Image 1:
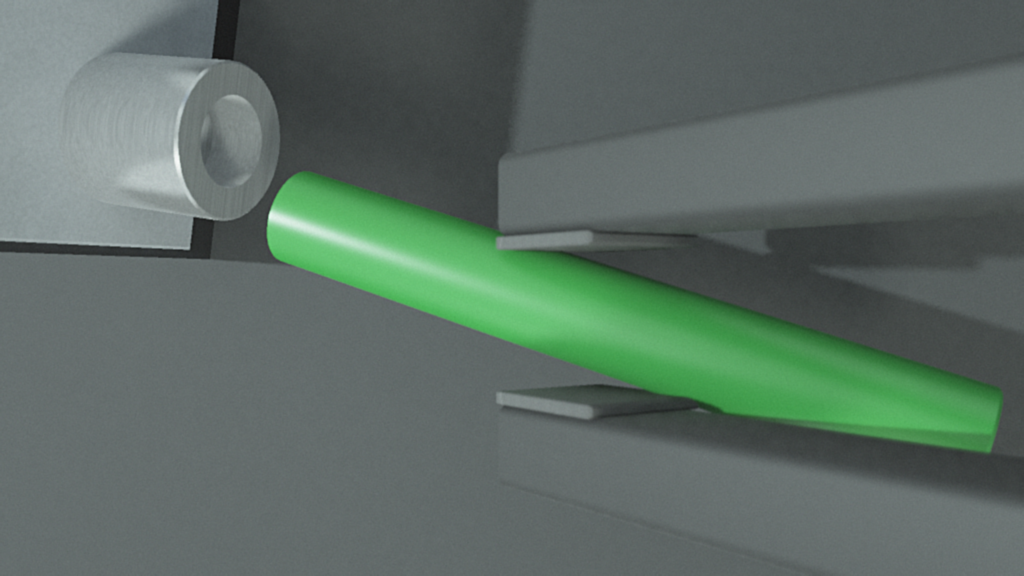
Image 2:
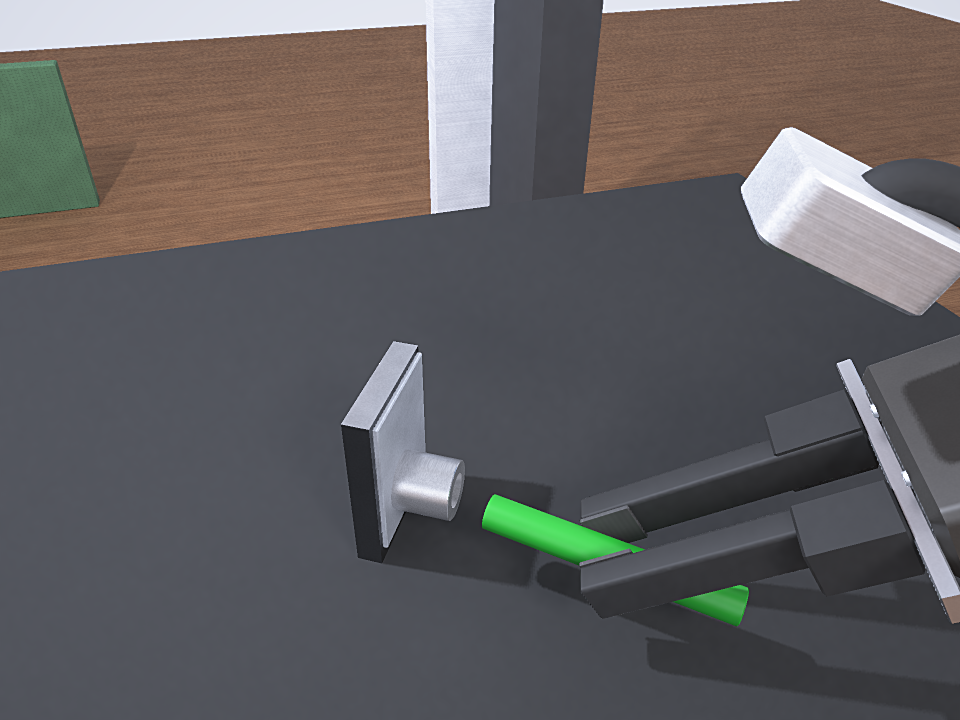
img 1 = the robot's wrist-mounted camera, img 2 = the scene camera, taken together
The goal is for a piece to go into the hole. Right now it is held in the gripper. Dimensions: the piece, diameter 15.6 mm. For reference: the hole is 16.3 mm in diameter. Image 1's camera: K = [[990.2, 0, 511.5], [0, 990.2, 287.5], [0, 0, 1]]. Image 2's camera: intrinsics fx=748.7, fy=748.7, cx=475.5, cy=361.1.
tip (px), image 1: [297, 216]
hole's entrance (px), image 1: [232, 142]
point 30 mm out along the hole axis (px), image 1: [378, 158]
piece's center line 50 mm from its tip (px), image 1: [572, 308]
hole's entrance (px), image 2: [456, 490]
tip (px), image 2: [489, 511]
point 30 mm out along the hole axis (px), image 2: [521, 504]
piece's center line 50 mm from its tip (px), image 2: [599, 553]
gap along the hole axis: 18.1 mm
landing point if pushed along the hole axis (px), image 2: [449, 502]
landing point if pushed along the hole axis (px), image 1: [210, 204]

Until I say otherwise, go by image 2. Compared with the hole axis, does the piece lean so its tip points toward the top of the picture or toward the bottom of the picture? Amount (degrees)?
up, 8°

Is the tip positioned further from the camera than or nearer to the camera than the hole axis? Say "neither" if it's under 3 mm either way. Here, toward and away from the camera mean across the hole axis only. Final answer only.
nearer

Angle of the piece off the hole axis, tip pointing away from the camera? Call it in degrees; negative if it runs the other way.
4

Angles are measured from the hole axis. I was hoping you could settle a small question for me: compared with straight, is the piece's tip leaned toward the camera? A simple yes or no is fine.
No
